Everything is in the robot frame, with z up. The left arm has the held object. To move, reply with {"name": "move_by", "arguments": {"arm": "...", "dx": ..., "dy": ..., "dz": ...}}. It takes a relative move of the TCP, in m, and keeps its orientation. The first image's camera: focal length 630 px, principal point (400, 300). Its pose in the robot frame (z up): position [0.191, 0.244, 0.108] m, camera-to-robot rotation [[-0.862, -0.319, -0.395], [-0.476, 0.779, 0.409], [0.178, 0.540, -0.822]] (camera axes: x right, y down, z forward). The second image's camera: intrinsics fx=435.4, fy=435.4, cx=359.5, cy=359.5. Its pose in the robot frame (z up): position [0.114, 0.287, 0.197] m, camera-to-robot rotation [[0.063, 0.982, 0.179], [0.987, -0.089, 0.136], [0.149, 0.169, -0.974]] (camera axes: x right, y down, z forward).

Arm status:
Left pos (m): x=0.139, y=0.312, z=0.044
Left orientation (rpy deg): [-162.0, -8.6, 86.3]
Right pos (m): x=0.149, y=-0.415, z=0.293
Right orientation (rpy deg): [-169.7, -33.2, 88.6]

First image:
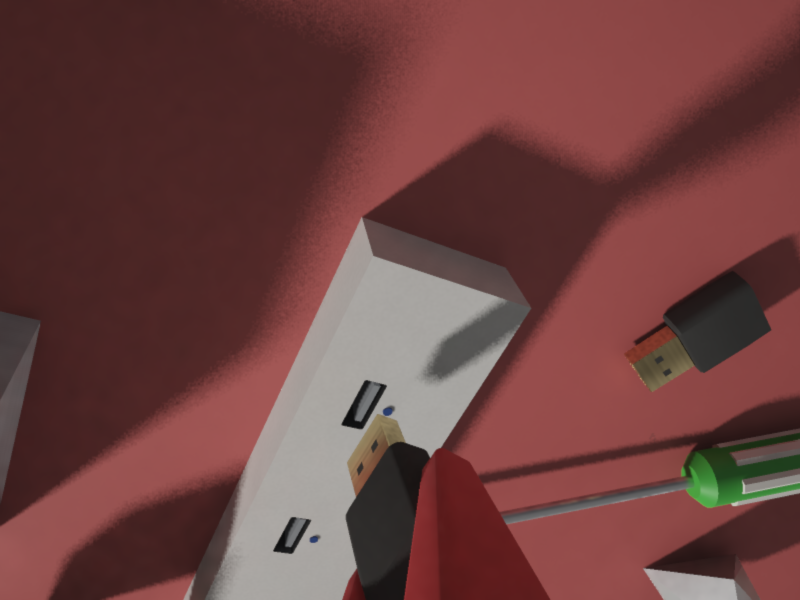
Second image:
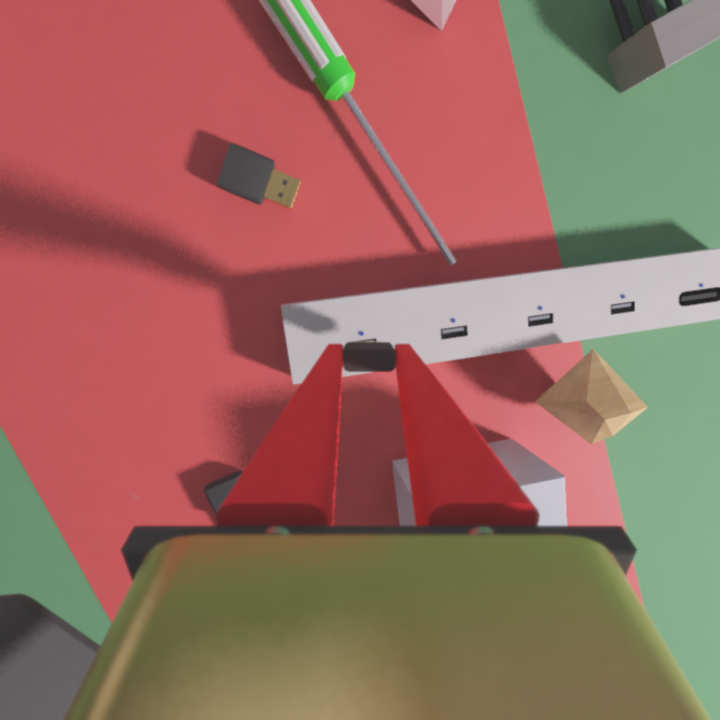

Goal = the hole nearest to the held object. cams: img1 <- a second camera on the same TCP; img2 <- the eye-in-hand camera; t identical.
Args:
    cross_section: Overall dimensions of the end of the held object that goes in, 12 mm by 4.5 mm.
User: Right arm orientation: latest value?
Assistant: [-169.7, -33.2, 88.6]
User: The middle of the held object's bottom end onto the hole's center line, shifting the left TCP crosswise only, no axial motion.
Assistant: {"name": "move_by", "arguments": {"arm": "left", "dx": 0.001, "dy": -0.001, "dz": 0.000}}
